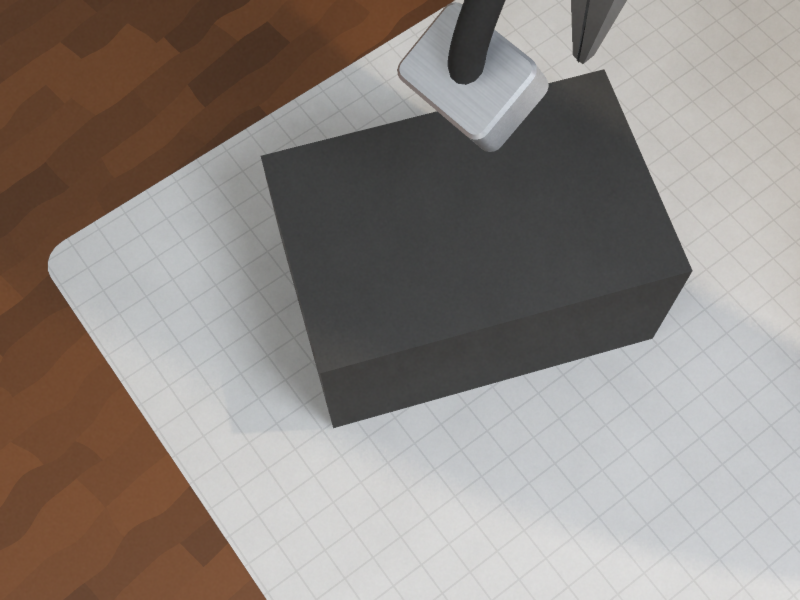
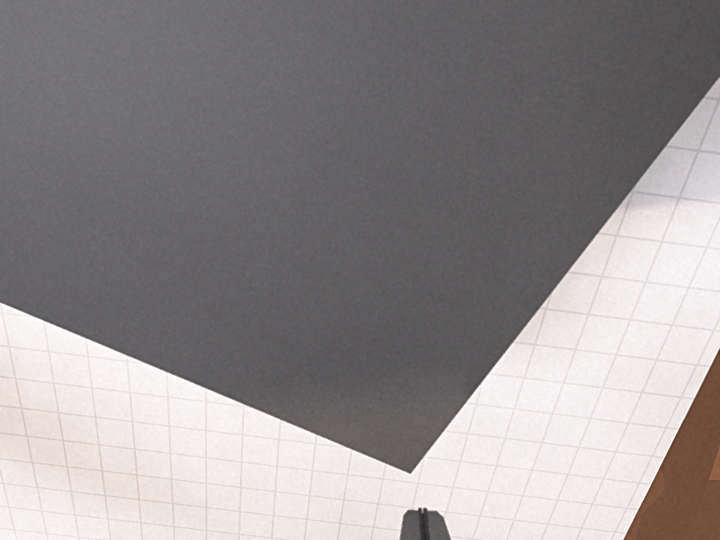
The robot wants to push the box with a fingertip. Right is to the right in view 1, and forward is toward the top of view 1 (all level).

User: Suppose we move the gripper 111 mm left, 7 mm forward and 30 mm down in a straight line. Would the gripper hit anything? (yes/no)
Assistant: no
